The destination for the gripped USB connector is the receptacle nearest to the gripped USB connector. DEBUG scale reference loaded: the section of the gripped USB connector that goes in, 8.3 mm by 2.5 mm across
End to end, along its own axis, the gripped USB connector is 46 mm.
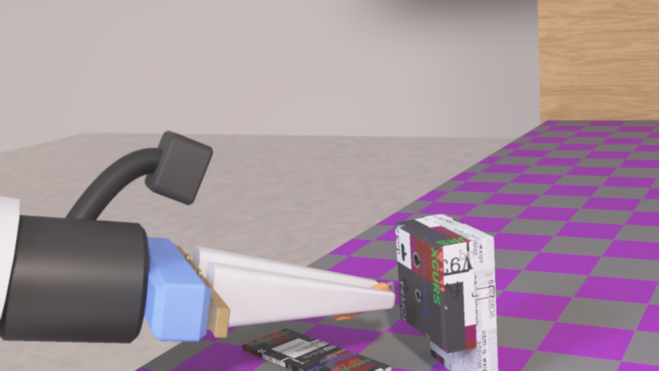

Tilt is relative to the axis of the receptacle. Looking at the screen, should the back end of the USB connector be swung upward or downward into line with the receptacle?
upward
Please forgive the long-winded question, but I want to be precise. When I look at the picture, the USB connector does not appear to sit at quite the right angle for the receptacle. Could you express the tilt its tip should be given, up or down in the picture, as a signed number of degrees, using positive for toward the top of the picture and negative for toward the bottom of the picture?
-9°
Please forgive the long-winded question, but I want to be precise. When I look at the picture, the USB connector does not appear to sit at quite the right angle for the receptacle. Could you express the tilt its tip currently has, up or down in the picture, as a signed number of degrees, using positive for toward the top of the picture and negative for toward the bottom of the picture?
+9°
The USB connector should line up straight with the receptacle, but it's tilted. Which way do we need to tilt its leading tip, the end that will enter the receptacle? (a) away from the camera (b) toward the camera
b
